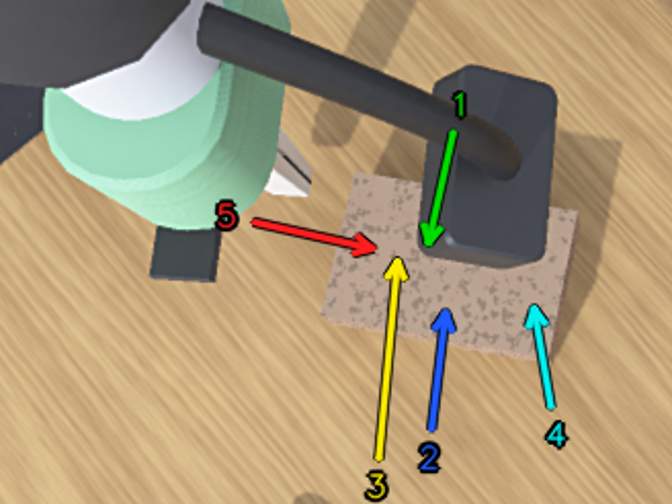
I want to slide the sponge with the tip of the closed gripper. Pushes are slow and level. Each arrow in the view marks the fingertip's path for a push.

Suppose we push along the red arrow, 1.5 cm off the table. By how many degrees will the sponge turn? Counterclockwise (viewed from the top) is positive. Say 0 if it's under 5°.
0
